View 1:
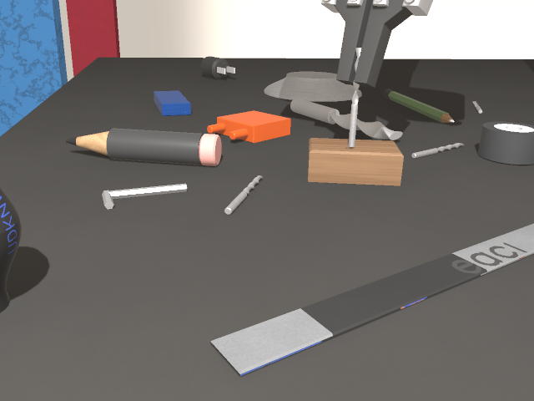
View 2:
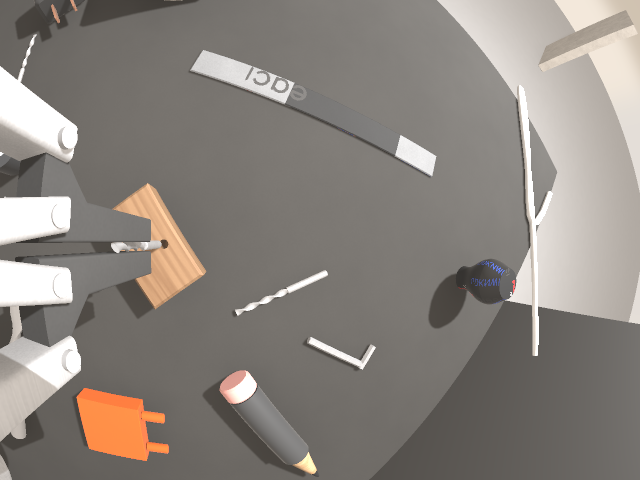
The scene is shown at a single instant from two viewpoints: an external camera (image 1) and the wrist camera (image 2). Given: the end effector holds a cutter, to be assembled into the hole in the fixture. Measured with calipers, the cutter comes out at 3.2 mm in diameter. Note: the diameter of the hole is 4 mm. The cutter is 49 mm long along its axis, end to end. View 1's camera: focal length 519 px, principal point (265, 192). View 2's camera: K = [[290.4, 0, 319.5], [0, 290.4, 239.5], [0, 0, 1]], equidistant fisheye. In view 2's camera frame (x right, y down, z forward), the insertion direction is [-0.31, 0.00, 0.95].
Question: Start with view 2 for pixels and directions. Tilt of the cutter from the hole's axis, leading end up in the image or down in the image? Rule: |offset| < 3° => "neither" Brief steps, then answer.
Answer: Leading end at (158, 244)
30 mm back along its center line: (136, 246)
If it were straight, that would be at (136, 245)
The difference has a component of 0.2 px down in the image
At about 3.19 px/mm, that's 0.2 / 3.19 = 0.1 mm
Its rear end leans asin(0.1 / 30) = 0° that way
Answer: neither

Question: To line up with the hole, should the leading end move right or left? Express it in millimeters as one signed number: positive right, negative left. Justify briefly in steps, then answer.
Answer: Leading end at (158, 244), hole at (163, 244)
Gap along the axis ≈ 0.2 mm
Pushed straight in, it lands at (158, 244)
Its miss has a component of 5.7 px left
Scale that way ≈ 2.24 px/mm
Offset = 5.7 / 2.24 = 2.5 mm
Answer: +2.5
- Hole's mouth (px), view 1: (349, 148)
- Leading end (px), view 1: (351, 147)
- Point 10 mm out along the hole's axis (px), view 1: (350, 128)
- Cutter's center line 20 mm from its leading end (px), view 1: (354, 108)
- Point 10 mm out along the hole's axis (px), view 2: (158, 244)
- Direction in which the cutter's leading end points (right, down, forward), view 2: [-0.31, 0.00, 0.95]
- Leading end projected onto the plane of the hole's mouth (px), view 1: (351, 147)
